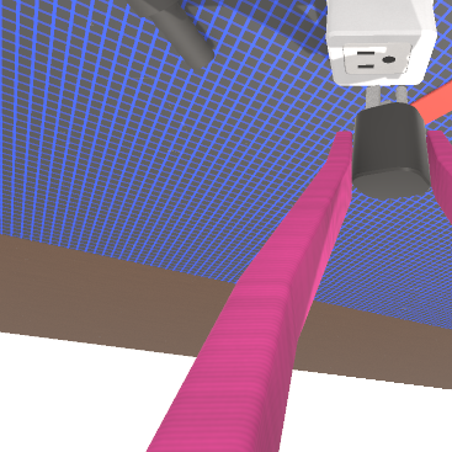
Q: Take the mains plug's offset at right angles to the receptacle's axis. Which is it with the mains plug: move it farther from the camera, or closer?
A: Move it closer to the camera, 2.2 mm.

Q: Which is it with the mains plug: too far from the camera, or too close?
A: Too far from the camera, 2.2 mm.

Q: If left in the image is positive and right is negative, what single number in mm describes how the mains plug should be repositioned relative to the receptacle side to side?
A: +5.3 mm

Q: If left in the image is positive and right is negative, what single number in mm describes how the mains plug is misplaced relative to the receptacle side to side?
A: -5.3 mm

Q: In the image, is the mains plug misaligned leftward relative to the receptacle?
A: No

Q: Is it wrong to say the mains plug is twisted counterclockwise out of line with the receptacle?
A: No

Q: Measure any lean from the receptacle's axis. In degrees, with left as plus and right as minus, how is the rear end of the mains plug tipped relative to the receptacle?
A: +2°

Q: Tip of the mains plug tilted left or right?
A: Right

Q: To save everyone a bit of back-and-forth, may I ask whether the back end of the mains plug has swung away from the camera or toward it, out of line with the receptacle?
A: Toward

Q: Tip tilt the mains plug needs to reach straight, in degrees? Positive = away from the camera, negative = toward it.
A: -12°

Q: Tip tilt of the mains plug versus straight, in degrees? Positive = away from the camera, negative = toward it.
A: +12°
